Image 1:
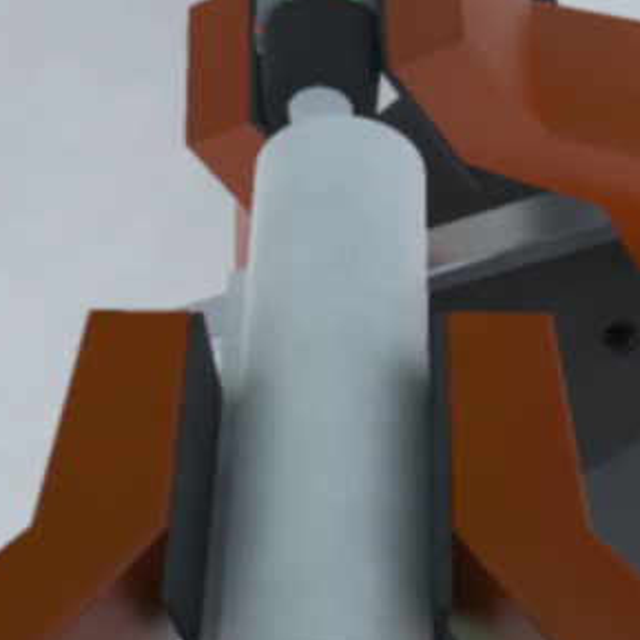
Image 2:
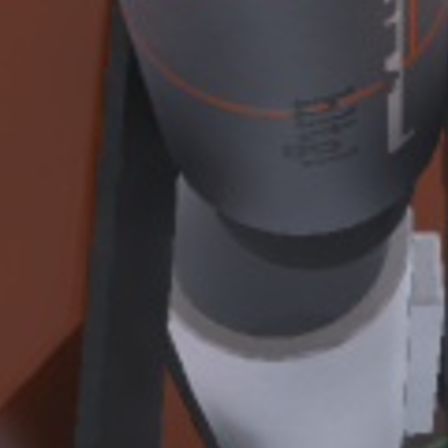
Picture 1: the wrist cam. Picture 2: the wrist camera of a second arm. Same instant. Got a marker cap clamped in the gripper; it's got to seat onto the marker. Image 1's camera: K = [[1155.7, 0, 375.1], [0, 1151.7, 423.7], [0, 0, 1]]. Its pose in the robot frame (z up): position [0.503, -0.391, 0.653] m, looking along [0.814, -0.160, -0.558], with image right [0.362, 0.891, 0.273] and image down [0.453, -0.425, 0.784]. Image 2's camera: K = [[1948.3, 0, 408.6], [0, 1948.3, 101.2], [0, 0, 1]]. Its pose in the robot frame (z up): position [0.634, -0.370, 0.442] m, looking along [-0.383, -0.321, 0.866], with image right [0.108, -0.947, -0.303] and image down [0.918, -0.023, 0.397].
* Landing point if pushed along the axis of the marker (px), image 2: (273, 212)
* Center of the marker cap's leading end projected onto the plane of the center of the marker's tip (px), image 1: (341, 152)
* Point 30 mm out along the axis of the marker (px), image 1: (307, 393)
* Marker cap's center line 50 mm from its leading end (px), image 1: (327, 611)
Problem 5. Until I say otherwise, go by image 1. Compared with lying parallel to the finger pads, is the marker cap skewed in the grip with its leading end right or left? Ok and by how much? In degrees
Left, 0.3 degrees
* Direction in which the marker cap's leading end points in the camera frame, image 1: [0.01, -0.87, 0.50]
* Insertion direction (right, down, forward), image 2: [0.00, -0.38, -0.92]
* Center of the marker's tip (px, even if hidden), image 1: (318, 160)
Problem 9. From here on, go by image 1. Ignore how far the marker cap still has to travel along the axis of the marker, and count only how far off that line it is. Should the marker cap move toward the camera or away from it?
away
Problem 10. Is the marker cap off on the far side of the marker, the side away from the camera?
No
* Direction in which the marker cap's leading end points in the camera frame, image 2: [0.01, -0.37, -0.93]
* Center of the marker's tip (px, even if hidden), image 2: (317, 210)
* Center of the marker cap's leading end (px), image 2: (276, 227)
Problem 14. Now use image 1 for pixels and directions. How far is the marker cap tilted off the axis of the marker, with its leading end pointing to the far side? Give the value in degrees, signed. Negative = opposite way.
1.0
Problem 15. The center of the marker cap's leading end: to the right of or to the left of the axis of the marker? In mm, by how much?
Right, 2.5 mm
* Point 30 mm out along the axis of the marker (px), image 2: (333, 335)
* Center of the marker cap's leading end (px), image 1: (340, 174)
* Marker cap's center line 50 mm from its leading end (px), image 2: (305, 399)
